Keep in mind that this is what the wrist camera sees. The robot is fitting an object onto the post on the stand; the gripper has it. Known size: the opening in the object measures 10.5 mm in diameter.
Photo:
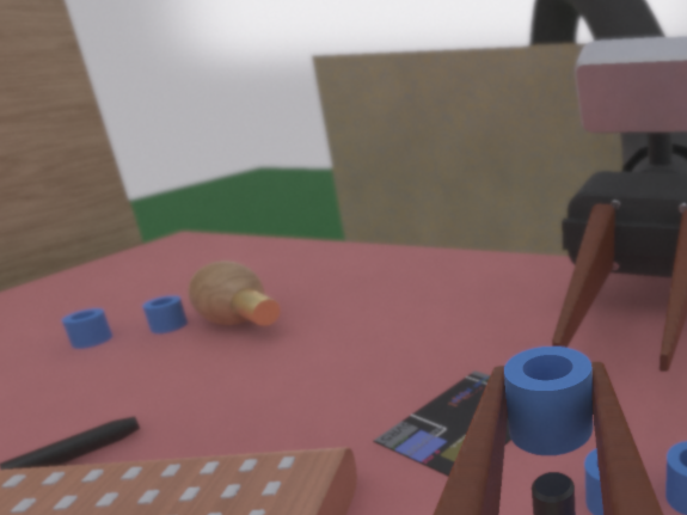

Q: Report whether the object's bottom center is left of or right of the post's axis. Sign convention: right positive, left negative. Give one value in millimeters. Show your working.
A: Bottom at (551, 429), post at (552, 483)
Gap along the axis ≈ 10.1 mm
Pushed straight on, it lands at (553, 467)
Its miss has a component of 1.4 px right
Scale that way ≈ 4.57 px/mm
Offset = 1.4 / 4.57 = 0.3 mm
Answer: +0.3
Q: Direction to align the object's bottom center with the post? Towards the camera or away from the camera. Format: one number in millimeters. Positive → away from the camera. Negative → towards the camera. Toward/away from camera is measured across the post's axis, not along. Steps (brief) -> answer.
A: Bottom at (551, 429), post at (552, 483)
Gap along the axis ≈ 10.1 mm
Pushed straight on, it lands at (553, 467)
Its miss has a component of 16.3 px away from the camera
Scale that way ≈ 3.1 px/mm
Offset = 16.3 / 3.1 = 5.3 mm
Answer: -5.3
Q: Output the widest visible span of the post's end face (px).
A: 36 px
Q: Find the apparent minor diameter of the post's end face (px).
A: 25 px
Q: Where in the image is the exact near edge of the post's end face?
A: (553, 496)
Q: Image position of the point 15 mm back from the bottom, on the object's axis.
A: (547, 369)
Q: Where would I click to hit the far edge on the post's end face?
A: (552, 471)
